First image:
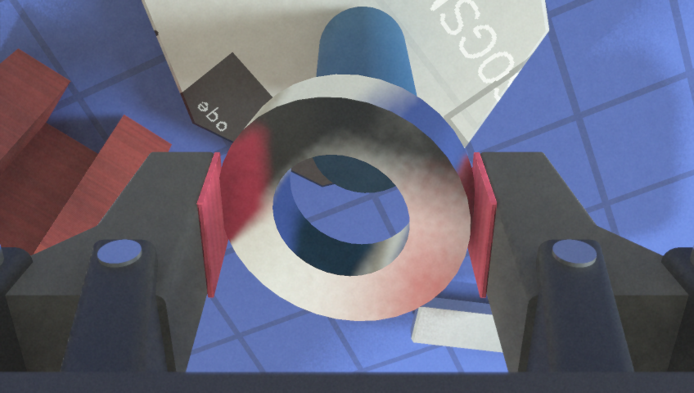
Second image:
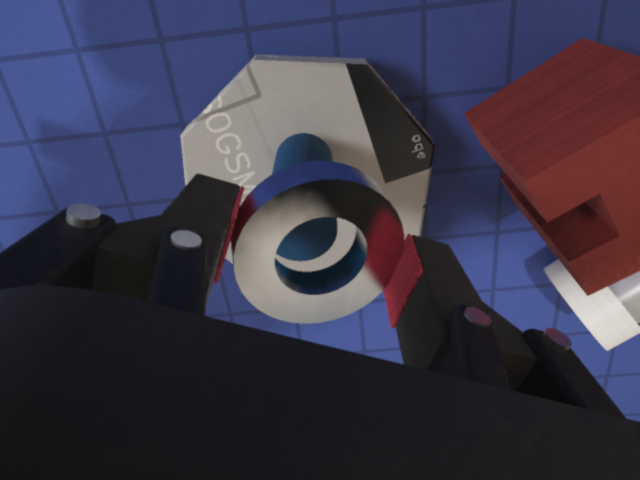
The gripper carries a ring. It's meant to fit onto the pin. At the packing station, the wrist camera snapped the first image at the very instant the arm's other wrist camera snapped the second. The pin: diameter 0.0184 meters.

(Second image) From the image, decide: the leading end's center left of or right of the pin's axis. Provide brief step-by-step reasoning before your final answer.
Leading end at (313, 235), pin at (299, 229)
Gap along the axis ≈ 8.2 mm
Pushed straight on, it lands at (313, 218)
Its miss has a component of 13.3 px right
Scale that way ≈ 4.18 px/mm
Offset = 13.3 / 4.18 = 3.2 mm
=> Right

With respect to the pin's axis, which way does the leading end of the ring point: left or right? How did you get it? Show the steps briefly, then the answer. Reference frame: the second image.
Leading end at (313, 235)
10 mm back along its center line: (323, 261)
If it were straight, that would be at (312, 259)
The difference has a component of 10.4 px right
At about 4.83 px/mm, that's 10.4 / 4.83 = 2.2 mm
Its tail end leans asin(2.2 / 10) = 13° that way, so its leading end points left
=> Left

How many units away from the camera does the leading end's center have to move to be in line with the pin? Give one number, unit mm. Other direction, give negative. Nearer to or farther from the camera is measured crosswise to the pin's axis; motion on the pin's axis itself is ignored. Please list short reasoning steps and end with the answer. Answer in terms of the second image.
The second image: leading end at (313, 235), pin at (299, 229)
The first image: leading end at (353, 188), pin at (367, 142)
Let g be the gap along the axis, d the offset away from the second image's camera, and s the offset to the right in the second image
s ≈ 3.2 mm
In the second image it looks 1.2 mm out along the axis: 0.48 g + 0.88 d - 0.02 s = 1.2
In the first image it looks 6.8 mm out along the axis: 0.43 g - 0.88 d + 0.18 s = 6.8
Solving: g = 8.2 mm, d = -3.1 mm
=> 3.1

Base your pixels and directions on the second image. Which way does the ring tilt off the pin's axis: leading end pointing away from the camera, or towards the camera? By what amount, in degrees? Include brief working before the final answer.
Leading end at (313, 235)
10 mm back along its center line: (323, 261)
If it were straight, that would be at (312, 259)
The difference has a component of 2.3 px away from the camera
At about 4.09 px/mm, that's 2.3 / 4.09 = 0.6 mm
Its tail end leans asin(0.6 / 10) = 3° that way, so its leading end points towards the camera
=> 3 degrees towards
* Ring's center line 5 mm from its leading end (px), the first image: (345, 204)
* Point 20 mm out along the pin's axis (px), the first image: (371, 206)
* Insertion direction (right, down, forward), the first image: [0.00, -0.50, 0.87]
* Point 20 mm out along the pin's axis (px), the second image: (296, 275)
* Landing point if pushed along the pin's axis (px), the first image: (352, 163)

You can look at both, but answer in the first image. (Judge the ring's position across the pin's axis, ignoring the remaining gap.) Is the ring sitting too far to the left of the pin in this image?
Yes

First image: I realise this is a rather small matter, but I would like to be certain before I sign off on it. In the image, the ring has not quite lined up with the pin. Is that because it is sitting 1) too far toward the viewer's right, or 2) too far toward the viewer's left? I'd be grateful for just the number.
2
